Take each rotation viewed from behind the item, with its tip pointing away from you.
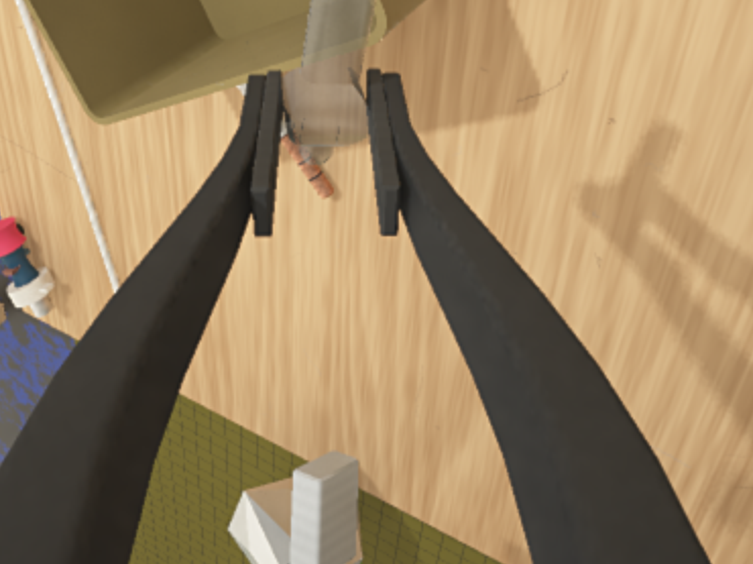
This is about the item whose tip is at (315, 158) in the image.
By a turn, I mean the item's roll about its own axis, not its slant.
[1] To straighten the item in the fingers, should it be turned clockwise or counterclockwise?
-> clockwise
